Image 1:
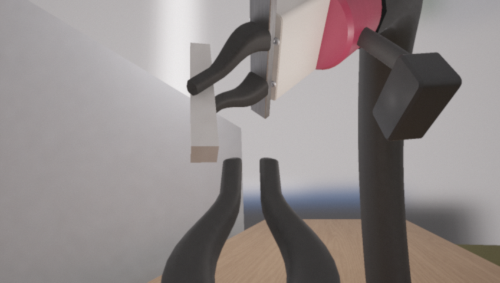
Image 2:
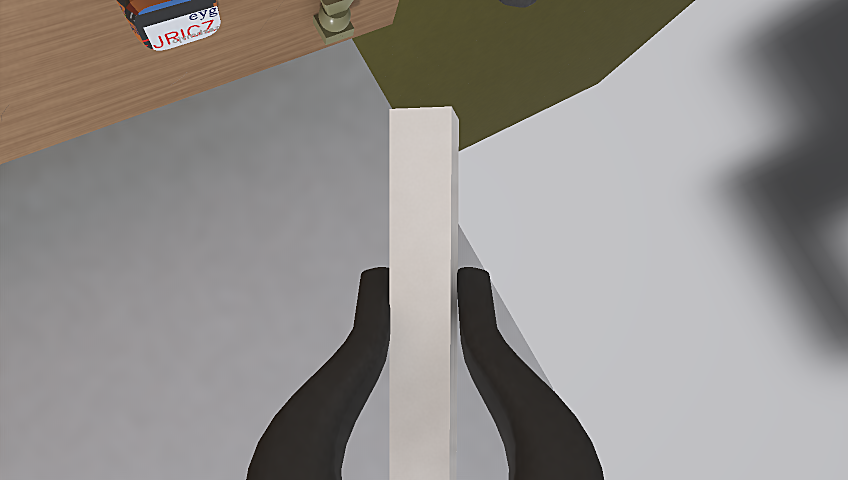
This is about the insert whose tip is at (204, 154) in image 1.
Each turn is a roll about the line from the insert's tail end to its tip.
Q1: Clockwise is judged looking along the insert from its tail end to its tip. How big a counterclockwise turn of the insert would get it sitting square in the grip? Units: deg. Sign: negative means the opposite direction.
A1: -11
